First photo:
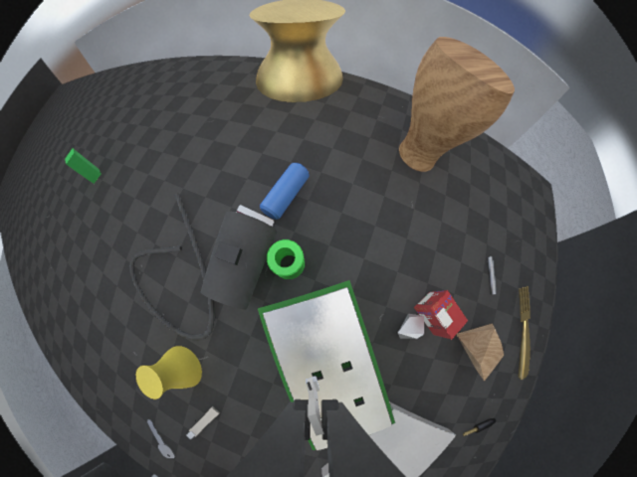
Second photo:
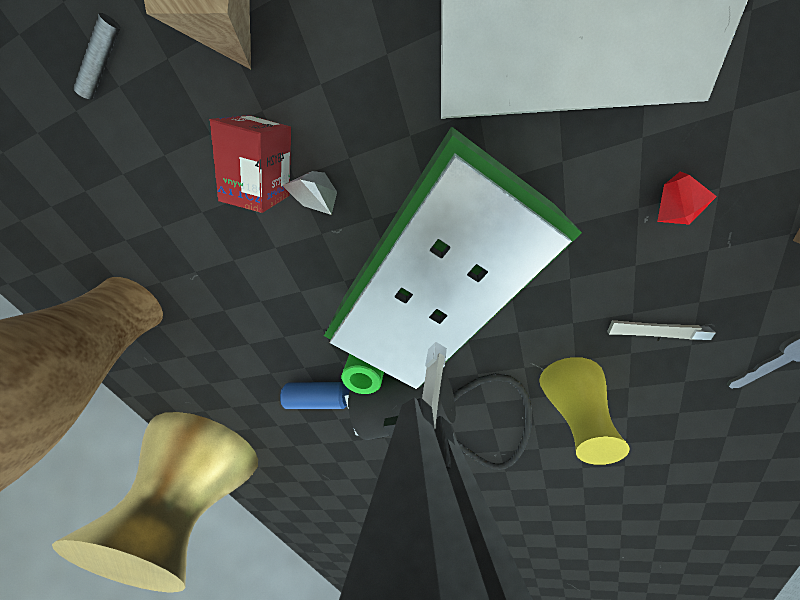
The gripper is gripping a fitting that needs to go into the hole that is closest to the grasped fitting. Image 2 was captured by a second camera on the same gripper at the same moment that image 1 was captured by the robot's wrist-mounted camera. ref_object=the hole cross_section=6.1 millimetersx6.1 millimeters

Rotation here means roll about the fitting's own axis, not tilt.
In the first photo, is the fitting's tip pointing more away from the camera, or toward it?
Away
